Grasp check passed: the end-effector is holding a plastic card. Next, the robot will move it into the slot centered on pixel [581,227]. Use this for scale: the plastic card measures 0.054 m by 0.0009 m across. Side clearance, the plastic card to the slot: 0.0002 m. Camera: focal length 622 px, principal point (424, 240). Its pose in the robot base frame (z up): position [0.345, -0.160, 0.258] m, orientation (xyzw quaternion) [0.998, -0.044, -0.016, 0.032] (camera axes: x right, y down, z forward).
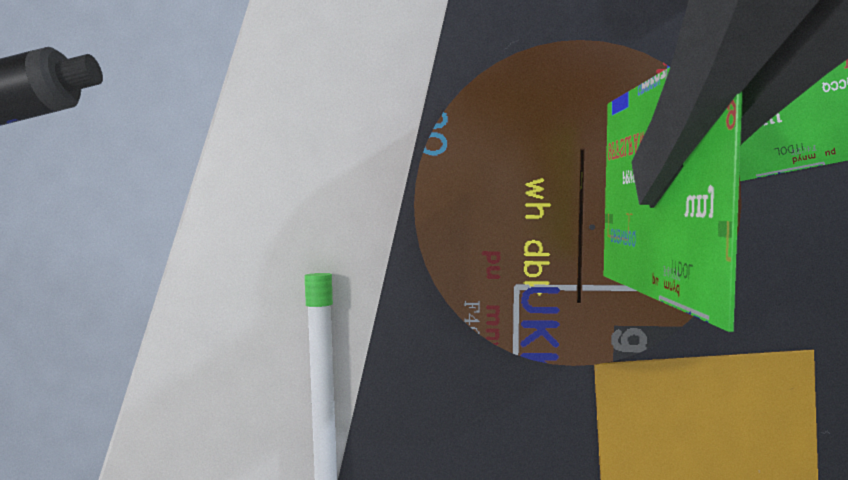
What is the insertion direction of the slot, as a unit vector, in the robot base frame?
[0.00, 0.00, -1.00]
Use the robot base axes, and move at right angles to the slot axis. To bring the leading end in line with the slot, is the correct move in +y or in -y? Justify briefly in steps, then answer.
Move right ≈ -2.7 mm, along [1.00, -0.09, 0.00]
Move down in the image ≈ 12.5 mm, along [-0.09, -1.00, 0.00]
y: -2.7 × -0.09 + 12.5 × -1.0 = -12.3 mm
=> -y
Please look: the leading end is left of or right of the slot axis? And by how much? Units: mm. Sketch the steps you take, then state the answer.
Leading end at (606, 190), slot at (581, 227)
Gap along the axis ≈ 23.4 mm
Pushed straight in, it lands at (589, 191)
Its miss has a component of 7.7 px right
Scale that way ≈ 2.85 px/mm
Offset = 7.7 / 2.85 = 2.7 mm
=> right, 2.7 mm
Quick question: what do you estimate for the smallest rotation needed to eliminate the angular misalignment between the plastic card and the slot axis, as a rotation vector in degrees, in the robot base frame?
[0, 0, 0]
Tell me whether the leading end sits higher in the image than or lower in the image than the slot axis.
higher
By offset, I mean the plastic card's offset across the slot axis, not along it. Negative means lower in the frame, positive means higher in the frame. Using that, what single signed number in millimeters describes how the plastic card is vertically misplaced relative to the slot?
+12.5 mm
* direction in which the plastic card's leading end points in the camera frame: [0.03, -0.06, 1.00]
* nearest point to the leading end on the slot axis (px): (597, 230)
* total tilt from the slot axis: 0 deg
